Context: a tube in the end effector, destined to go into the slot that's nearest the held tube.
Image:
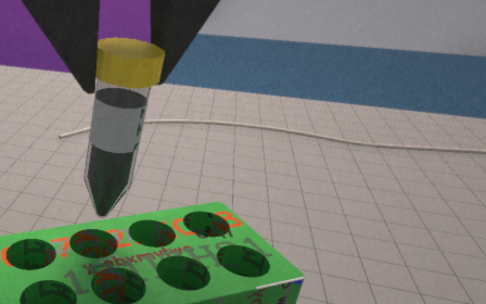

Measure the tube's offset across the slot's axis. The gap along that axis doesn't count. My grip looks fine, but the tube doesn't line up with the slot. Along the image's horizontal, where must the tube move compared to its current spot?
To the left of it.

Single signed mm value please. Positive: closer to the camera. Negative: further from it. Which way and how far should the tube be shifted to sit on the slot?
6

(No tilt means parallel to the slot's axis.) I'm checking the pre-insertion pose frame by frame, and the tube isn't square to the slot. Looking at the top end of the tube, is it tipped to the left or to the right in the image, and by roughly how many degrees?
To the right, about 5°

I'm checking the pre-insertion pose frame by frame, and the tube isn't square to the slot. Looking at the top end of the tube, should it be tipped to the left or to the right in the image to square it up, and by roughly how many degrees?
To the left, about 5°

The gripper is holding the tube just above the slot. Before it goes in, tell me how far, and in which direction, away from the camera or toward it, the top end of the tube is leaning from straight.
3 degrees, toward the camera

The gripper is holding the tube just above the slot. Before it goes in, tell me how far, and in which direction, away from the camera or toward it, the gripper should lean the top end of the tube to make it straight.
3 degrees, away from the camera
